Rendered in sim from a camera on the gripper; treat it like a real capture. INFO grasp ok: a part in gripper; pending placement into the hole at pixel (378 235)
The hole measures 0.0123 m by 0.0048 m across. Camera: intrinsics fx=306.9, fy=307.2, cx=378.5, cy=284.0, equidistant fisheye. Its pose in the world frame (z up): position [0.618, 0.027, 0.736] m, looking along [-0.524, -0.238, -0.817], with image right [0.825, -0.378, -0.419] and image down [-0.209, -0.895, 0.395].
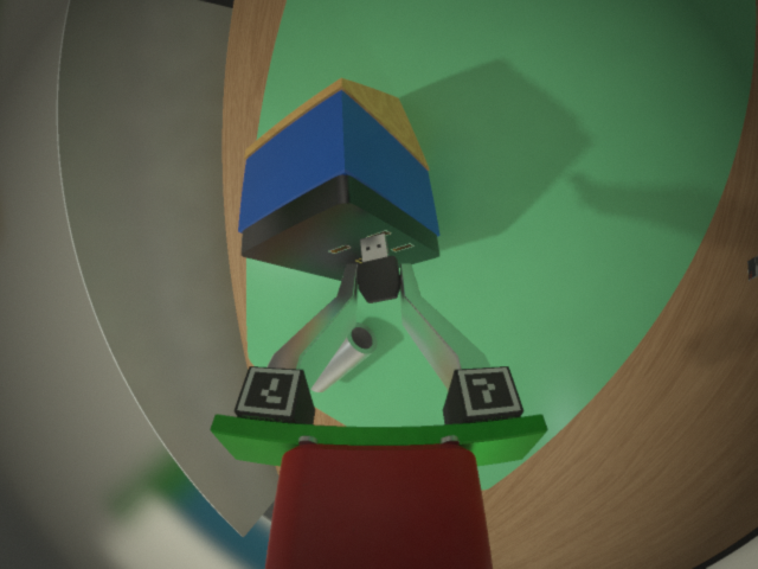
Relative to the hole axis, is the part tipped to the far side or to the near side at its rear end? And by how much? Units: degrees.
Near side, 2 deg

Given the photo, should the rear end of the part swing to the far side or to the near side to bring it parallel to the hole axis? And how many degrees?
Far side, 2 deg

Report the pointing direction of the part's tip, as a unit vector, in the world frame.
[-0.05, 0.84, -0.54]

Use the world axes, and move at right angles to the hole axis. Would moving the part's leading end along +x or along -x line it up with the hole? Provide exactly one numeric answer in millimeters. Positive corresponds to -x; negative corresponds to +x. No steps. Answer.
+5.5

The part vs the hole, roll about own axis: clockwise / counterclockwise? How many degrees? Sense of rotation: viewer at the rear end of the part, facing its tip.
Clockwise, 19 deg

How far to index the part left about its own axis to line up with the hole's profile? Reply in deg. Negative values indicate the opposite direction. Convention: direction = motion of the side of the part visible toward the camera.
+19

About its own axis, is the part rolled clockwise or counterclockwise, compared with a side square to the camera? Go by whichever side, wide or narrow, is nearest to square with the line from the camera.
Counterclockwise

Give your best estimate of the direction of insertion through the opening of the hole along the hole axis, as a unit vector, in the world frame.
[0.00, 0.84, -0.54]

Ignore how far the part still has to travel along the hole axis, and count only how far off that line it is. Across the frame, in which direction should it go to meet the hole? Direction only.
right

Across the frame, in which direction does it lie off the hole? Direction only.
left

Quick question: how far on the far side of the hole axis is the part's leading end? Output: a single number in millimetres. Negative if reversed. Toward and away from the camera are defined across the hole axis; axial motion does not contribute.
-14.3

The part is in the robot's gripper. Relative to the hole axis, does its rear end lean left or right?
Right

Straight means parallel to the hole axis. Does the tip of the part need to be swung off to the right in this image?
Yes.

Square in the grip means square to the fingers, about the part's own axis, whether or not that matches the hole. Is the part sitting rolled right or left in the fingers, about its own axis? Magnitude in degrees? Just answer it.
Left, 15 deg
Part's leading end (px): [373, 237]
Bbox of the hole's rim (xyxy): [366, 230, 390, 240]
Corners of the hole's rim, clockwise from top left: [366, 237], [385, 230], [390, 233], [371, 240]
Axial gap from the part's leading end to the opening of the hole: 7.1 mm
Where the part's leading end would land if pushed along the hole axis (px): [371, 224]
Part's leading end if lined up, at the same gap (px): [379, 248]
